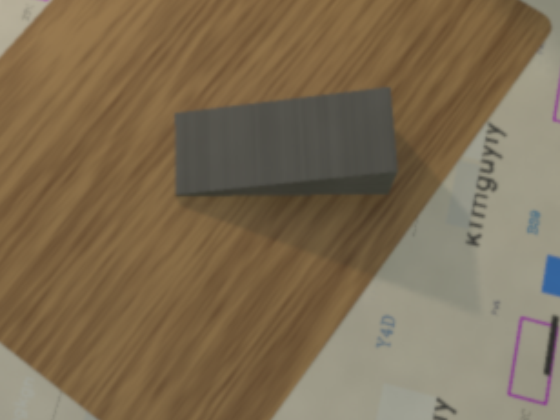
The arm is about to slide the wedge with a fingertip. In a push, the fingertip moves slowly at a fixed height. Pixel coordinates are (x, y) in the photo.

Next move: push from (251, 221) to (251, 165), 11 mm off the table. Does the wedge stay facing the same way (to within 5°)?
No
